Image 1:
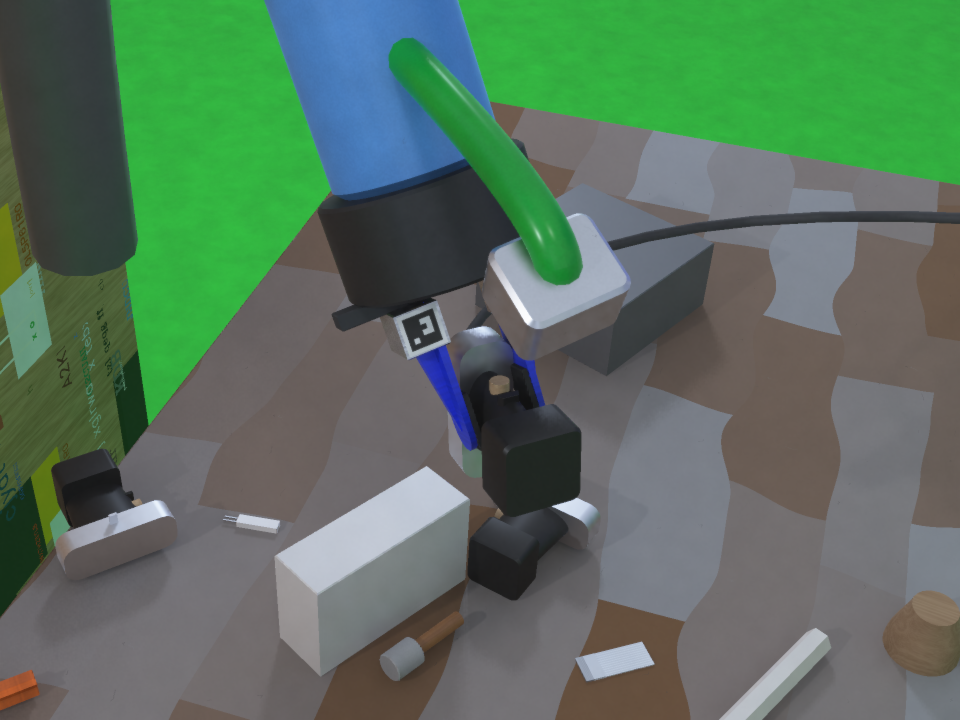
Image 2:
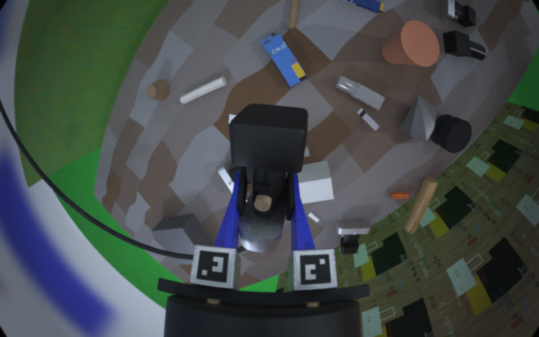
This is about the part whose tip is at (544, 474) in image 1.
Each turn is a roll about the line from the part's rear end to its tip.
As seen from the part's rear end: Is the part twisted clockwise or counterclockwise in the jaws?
counterclockwise
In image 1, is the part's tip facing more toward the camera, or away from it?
toward
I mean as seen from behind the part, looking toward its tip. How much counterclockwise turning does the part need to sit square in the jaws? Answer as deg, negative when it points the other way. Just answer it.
-11
